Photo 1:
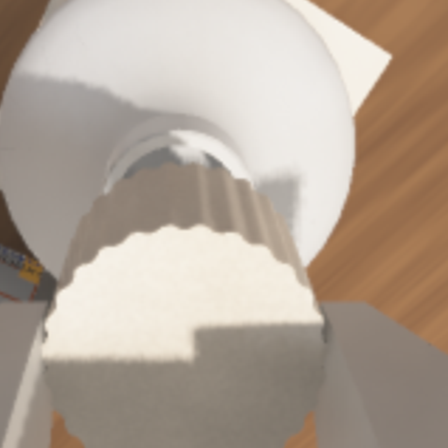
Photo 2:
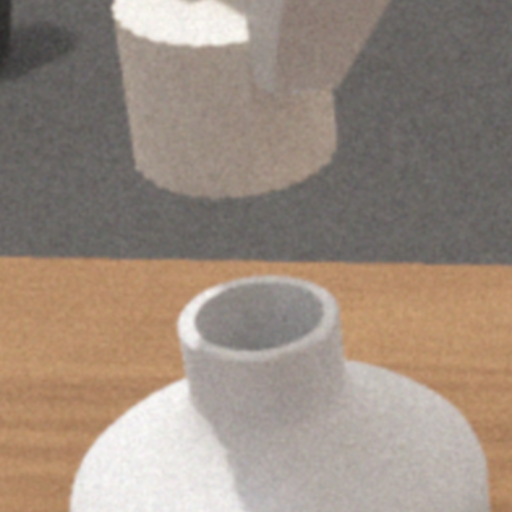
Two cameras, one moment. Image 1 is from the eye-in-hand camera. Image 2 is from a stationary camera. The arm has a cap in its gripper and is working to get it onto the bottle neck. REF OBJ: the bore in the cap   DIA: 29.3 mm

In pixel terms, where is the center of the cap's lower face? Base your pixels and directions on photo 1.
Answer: (182, 278)
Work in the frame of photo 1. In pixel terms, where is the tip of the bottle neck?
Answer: (177, 211)
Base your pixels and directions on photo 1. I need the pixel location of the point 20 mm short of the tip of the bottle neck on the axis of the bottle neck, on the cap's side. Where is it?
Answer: (179, 248)
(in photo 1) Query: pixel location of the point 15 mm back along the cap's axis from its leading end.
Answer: (183, 319)
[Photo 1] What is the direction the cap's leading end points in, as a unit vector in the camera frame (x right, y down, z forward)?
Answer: [0.01, -0.46, 0.89]
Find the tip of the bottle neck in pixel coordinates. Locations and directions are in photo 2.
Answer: (258, 315)
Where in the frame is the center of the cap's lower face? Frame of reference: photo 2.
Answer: (236, 148)
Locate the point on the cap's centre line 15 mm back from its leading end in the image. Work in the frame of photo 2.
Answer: (226, 70)
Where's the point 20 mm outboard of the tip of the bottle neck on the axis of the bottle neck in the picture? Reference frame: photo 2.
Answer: (246, 218)
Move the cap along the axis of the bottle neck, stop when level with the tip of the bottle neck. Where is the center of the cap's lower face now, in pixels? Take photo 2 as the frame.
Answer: (257, 315)
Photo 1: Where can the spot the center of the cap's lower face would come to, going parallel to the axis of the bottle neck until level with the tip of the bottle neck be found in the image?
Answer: (179, 210)
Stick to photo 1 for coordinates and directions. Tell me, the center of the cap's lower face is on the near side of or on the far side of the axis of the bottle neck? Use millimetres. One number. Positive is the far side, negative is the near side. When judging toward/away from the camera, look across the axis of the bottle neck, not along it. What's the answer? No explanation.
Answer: -0.1
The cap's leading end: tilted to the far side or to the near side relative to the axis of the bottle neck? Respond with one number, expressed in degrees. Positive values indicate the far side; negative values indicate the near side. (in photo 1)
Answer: 0
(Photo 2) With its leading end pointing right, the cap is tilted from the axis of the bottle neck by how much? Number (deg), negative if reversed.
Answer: 0
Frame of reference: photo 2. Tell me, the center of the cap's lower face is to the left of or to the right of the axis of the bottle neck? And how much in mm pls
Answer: 0.2 mm left
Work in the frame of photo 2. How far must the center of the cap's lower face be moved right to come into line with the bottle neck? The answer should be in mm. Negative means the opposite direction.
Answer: 0.2
